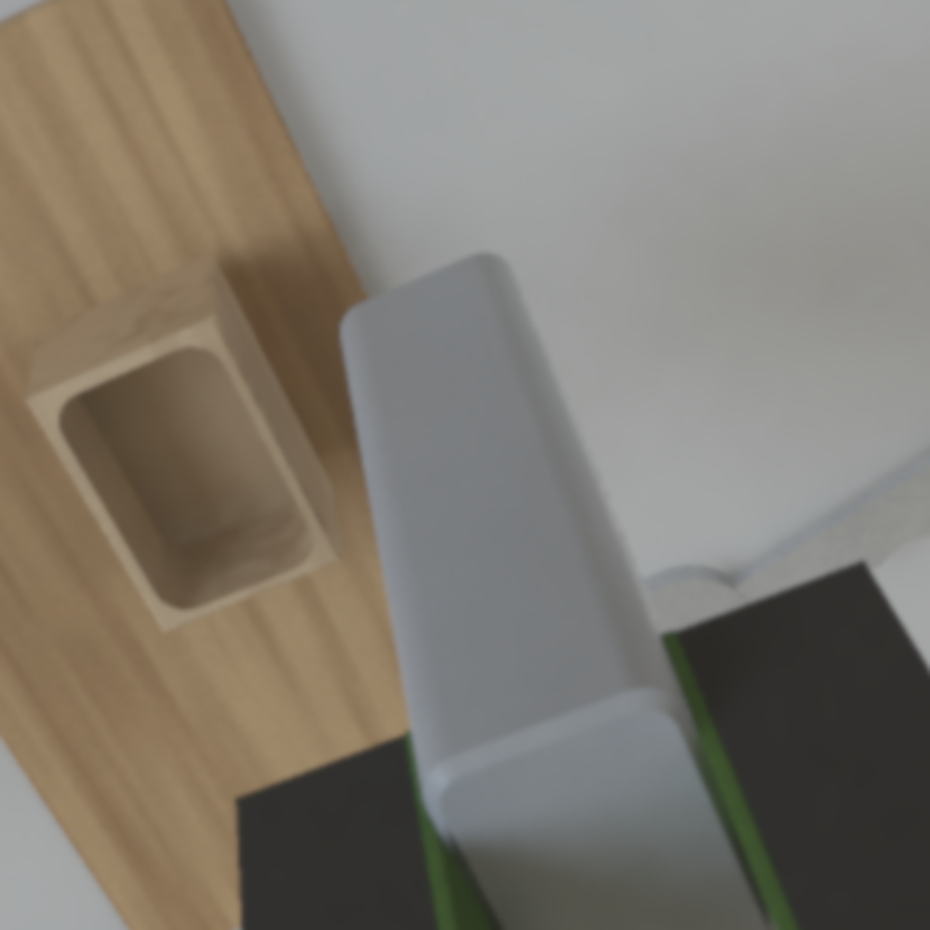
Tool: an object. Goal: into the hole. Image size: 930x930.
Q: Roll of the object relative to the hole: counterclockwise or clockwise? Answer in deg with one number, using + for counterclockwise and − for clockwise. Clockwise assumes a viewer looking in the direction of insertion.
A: 0
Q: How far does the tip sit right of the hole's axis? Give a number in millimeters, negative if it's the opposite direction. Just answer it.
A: 25.7
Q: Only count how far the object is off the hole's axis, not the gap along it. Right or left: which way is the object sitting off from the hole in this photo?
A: right
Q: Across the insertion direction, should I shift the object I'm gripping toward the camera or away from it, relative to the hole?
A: I should shift it away from the camera.
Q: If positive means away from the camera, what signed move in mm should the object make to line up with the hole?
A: +8.5 mm
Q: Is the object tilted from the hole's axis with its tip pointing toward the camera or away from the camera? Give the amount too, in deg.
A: 0 deg
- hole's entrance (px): (188, 483)
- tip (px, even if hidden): (468, 394)
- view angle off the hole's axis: 30 deg
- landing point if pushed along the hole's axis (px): (457, 360)
